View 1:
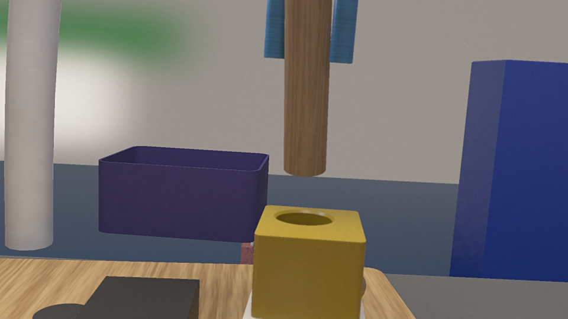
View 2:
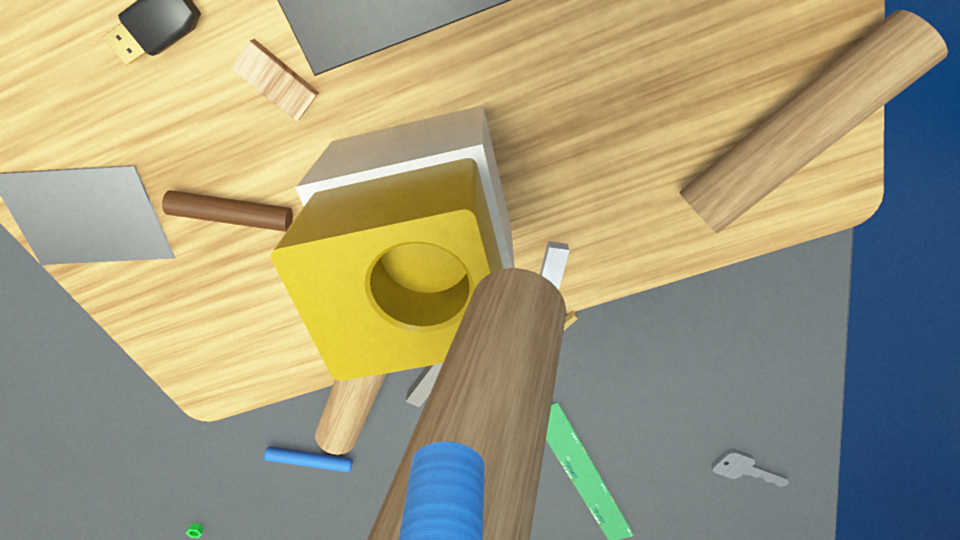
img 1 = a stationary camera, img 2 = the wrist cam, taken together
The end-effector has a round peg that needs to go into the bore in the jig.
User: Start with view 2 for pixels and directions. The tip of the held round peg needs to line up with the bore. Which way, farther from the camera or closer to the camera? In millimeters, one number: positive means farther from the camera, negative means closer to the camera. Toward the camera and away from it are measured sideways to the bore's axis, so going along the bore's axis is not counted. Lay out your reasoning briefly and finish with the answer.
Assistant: View 2: tip at x=518, y=308, bore at x=419, y=289
View 1: tip at x=304, y=168, bore at x=304, y=217
Let g be the gap along the axis, d the offset away from view 2's camera, and s the offset to the right in view 2
s ≈ 28.0 mm
In view 2 it looks 0.2 mm out along the axis: 0.57 g + 0.81 d - 0.13 s = 0.2
In view 1 it looks 28.4 mm out along the axis: 0.97 g - 0.08 d + 0.24 s = 28.4
Solving: g = 21.5 mm, d = -10.4 mm
So: +10.4
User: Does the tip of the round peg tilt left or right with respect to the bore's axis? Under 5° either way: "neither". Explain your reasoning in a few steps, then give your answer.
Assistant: Tip at x=518, y=308
30 mm back along its center line: x=494, y=391
If it were straight, that would be at x=525, y=392
The difference has a component of 31.3 px left
At about 4.69 px/mm, that's 31.3 / 4.69 = 6.7 mm
Its back end leans asin(6.7 / 30) = 13° that way, so its tip points right
So: right
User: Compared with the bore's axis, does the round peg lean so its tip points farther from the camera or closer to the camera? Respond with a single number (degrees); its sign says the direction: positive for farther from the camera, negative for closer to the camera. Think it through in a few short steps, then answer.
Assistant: If it were straight, the round peg would be seen about 36° from end-on
It's seen about 38° from end-on
Its back end leans 38 - 36 = 2° farther from the camera, so its tip points closer to the camera
So: -2
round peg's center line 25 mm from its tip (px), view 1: x=305, y=128
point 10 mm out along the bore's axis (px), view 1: x=305, y=199
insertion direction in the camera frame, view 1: [-0.05, 0.99, 0.16]
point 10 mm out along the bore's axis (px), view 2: x=415, y=308
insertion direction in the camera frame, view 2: [0.01, -0.53, 0.85]
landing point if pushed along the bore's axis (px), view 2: x=514, y=265
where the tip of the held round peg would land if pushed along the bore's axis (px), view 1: x=302, y=204
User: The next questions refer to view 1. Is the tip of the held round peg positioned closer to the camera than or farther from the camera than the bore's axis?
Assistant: farther
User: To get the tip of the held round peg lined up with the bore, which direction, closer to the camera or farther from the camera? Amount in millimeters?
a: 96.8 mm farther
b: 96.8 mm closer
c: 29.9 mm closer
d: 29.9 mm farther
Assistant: c
